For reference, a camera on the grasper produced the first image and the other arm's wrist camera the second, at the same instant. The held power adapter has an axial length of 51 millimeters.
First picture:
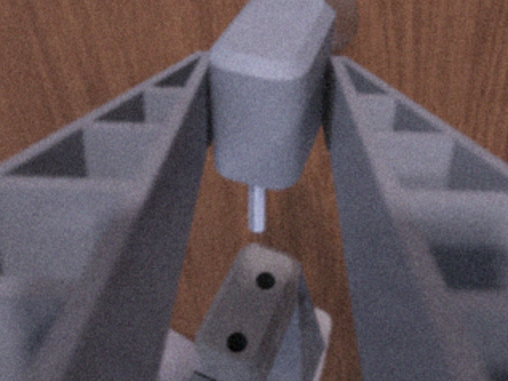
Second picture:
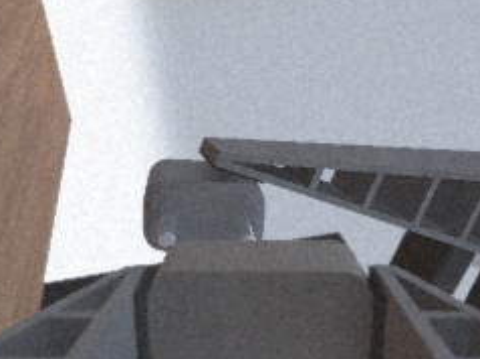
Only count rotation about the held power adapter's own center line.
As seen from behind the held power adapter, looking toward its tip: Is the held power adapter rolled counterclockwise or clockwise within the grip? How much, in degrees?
Clockwise, 17°
